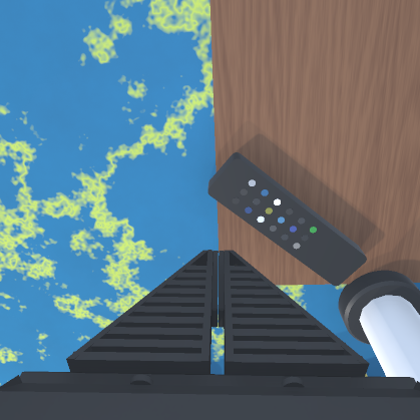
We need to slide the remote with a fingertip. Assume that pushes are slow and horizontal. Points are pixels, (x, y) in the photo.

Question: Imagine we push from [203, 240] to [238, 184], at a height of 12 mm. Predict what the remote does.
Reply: It slides, and turns clockwise by about 20° (seen from above).
